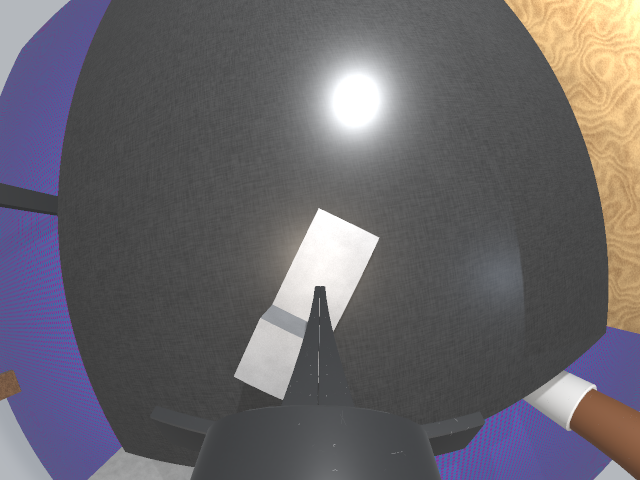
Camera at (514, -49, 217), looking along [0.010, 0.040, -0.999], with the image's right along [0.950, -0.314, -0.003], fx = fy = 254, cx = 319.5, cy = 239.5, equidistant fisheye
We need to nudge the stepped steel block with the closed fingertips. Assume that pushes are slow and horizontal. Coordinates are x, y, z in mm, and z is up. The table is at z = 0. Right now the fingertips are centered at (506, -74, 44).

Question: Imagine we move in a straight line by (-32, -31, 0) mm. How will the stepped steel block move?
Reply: It slides along with almost no turn.

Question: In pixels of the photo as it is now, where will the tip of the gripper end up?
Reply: (291, 341)

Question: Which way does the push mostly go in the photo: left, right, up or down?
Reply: down

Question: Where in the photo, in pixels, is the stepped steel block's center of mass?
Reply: (299, 327)
